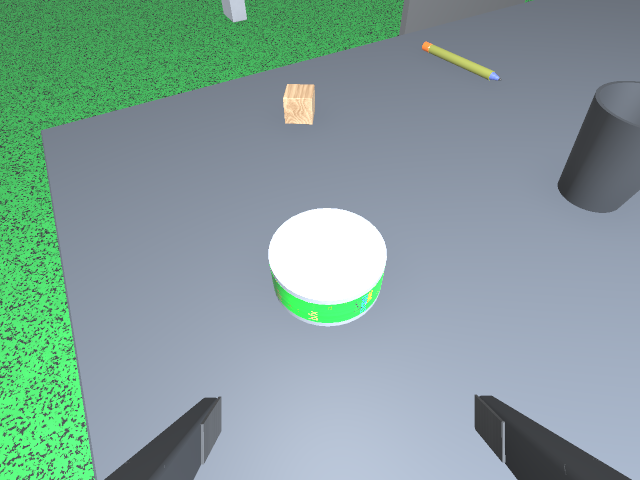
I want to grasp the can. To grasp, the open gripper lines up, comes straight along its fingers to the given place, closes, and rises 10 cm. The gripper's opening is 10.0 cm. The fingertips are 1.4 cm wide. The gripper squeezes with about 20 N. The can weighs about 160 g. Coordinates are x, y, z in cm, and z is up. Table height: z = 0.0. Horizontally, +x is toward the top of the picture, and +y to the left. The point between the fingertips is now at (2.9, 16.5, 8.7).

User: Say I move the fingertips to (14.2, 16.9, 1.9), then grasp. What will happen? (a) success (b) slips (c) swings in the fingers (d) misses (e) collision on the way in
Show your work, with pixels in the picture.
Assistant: Open fingertips: (262, 276) and (398, 275)
Their height above the table: 1.9 cm
Way in: clear.
The fingers overlap it by 2.7 cm from their tips.
Width at the pads: 8.3 cm
Once gripped, the pads press on it about 5° from head-on.
Weight: about 160 g
Center of mass: (327, 264)
The pads can hold that.
Answer: a
